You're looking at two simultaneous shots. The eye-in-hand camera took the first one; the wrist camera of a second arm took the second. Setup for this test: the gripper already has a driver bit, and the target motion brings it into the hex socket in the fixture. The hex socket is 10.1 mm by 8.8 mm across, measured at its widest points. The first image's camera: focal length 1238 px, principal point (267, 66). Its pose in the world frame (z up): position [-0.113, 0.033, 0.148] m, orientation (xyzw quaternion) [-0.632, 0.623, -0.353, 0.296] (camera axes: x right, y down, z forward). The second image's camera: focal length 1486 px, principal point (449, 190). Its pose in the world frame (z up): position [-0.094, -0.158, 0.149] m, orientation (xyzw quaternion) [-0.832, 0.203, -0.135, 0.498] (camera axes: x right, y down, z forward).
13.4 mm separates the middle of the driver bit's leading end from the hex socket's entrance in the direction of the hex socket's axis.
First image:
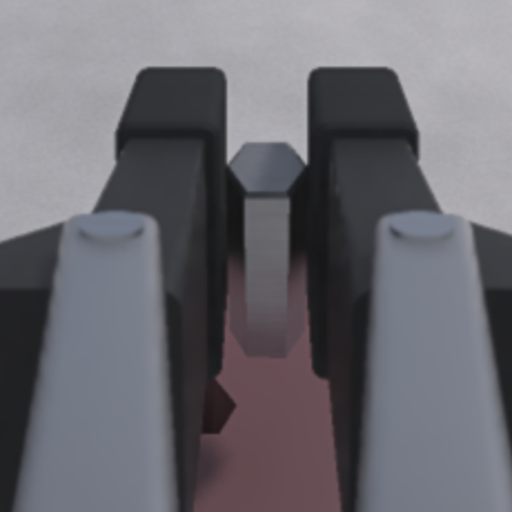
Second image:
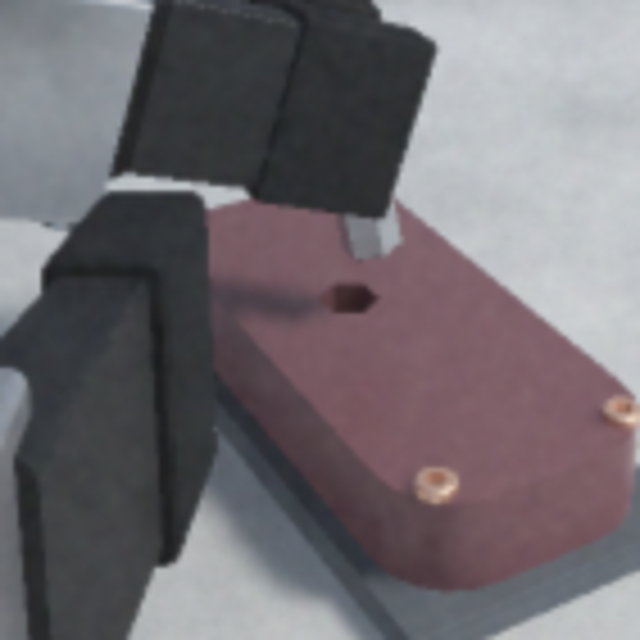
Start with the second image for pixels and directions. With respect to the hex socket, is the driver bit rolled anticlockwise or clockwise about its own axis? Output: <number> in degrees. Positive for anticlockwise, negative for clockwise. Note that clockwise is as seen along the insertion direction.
-5.4
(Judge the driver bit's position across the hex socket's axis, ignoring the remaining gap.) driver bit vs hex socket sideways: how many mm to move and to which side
3.9 mm, left
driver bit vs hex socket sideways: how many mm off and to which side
3.9 mm, right
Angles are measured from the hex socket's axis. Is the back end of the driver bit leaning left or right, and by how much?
Left, 9.8°
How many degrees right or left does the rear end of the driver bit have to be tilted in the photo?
9.8° right.
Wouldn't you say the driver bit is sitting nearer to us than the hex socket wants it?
Yes
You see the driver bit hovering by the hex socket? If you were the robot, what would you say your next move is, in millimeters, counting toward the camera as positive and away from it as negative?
-6.9 mm
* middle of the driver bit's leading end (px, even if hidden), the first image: (267, 332)
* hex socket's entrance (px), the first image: (197, 406)
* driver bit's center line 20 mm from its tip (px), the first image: (267, 229)
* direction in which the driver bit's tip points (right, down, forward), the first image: [0.00, 0.72, 0.70]
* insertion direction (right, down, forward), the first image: [-0.08, 0.81, 0.58]
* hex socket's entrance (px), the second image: (348, 298)
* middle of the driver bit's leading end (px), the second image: (372, 247)
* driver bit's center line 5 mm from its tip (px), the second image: (366, 219)
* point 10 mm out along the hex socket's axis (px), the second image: (347, 244)
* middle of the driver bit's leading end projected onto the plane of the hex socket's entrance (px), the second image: (372, 320)
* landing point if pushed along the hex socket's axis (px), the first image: (259, 404)
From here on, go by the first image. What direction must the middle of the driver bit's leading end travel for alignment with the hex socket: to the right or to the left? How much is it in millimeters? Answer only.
left, 7.8 mm
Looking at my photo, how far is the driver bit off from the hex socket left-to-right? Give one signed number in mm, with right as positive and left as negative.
+7.8 mm
